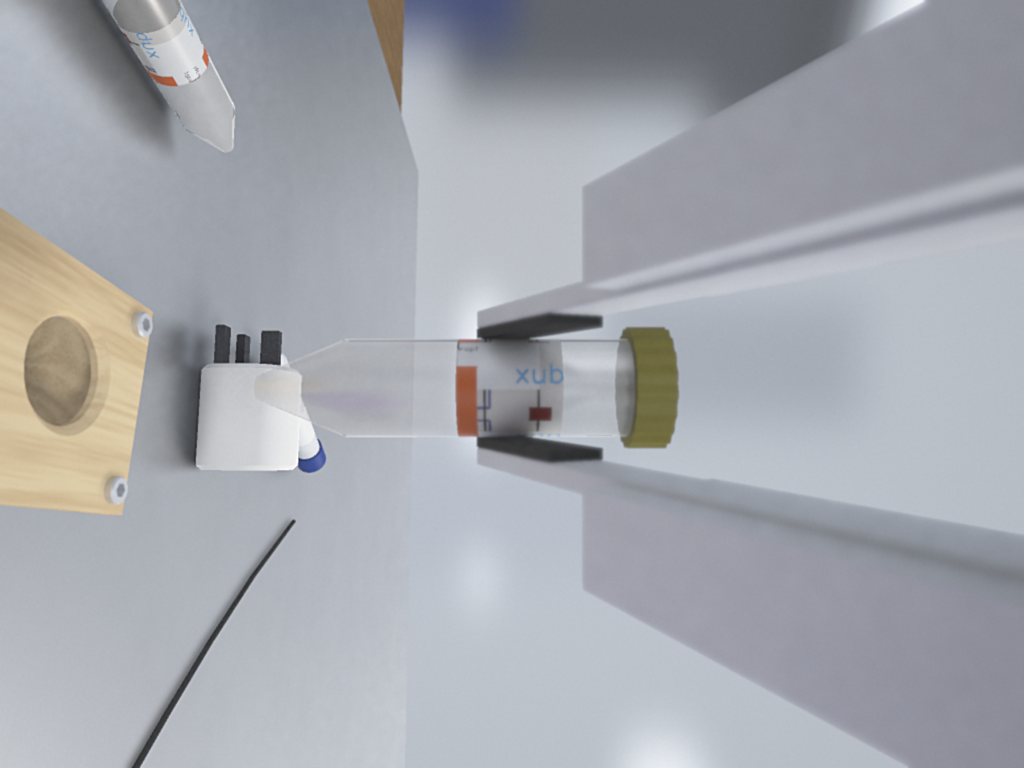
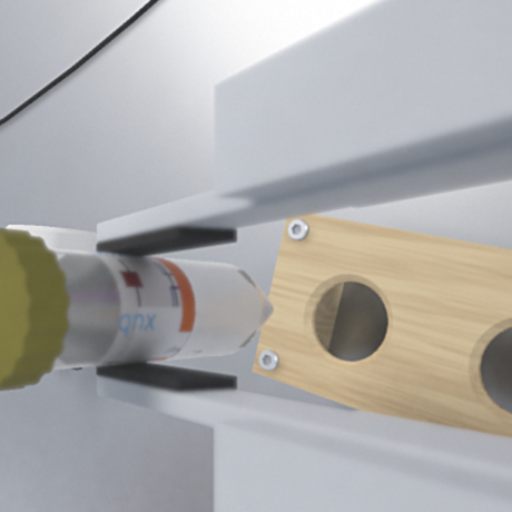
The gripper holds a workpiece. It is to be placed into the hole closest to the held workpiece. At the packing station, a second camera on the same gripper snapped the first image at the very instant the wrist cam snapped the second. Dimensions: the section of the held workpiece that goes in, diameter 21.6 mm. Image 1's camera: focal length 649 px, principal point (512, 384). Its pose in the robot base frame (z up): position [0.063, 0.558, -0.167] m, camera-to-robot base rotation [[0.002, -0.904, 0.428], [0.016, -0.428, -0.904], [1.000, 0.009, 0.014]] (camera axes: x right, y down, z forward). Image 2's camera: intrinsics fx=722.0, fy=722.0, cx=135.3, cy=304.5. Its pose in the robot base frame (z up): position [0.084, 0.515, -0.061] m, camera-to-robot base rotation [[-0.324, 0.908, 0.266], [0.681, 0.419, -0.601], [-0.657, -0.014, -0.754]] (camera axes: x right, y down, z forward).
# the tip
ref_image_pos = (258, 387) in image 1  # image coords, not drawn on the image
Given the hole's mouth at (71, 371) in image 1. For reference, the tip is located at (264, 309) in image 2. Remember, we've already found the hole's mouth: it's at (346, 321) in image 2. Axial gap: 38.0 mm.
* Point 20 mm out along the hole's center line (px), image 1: (166, 371)
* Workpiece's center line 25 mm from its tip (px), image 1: (372, 387)
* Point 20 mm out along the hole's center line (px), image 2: (313, 321)
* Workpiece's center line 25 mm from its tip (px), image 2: (207, 309)
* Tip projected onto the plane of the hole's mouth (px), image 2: (331, 310)
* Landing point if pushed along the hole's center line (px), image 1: (85, 386)
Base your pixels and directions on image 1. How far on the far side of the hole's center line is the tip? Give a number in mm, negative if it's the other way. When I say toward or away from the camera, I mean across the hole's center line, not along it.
4.5
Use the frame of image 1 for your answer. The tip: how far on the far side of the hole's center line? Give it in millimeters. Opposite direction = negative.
4.5
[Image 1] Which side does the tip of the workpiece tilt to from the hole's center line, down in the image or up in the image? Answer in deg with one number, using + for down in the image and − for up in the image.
1
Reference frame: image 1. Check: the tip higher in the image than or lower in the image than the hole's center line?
Lower
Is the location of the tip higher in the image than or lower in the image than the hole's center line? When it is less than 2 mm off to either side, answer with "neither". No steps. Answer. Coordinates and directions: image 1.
Lower
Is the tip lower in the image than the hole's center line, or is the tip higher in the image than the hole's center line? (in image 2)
Higher
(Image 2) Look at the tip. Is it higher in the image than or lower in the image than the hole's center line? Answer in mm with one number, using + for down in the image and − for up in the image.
-3.2
